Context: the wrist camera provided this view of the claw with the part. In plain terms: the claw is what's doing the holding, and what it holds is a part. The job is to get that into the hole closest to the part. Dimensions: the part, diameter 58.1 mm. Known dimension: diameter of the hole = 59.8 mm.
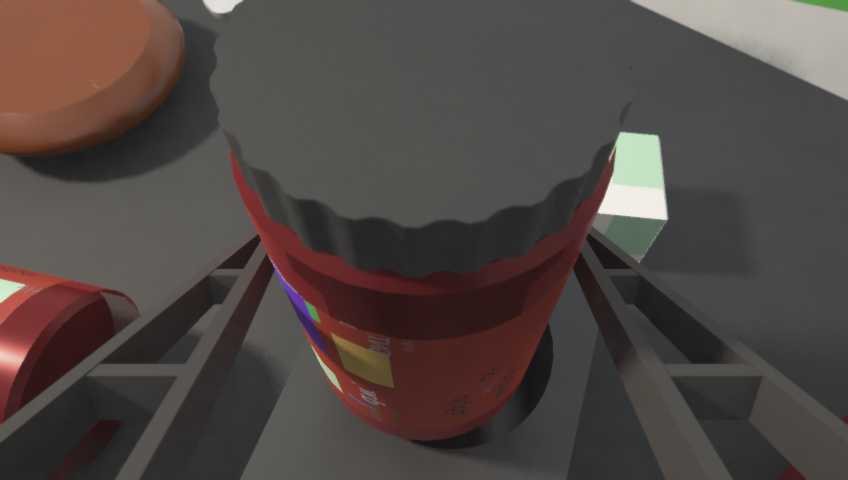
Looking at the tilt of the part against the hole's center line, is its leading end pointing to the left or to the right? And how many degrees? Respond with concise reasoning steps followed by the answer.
Leading end at [424, 335]
50 mm back along its center line: [424, 246]
If it were straight, that would be at [424, 245]
The difference has a component of 0.6 px to the left
At about 4.82 px/mm, that's 0.6 / 4.82 = 0.1 mm
Its top leans asin(0.1 / 50) = 0° that way
Answer: 0°
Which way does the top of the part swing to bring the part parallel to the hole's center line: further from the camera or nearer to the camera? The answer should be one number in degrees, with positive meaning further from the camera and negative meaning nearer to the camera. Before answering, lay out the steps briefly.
If it were straight, the part would be seen about 22° from end-on
It's seen about 21° from end-on
Its top leans 22 - 21 = 1° nearer to the camera, so its leading end points further from the camera
Answer: 1
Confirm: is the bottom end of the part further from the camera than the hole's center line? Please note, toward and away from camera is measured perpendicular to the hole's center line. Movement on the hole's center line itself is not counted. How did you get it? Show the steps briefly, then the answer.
Leading end at [424, 335], hole at [449, 341]
Gap along the axis ≈ 5.7 mm
Pushed straight in, it lands at [424, 342]
Its miss has a component of 2.1 px nearer to the camera
Scale that way ≈ 3.28 px/mm
Offset = 2.1 / 3.28 = 0.6 mm
Answer: no
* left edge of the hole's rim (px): [346, 336]
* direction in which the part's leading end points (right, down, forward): [0.00, 0.51, 0.86]
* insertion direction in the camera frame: [0.00, 0.51, 0.86]
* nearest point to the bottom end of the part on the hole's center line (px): [450, 334]
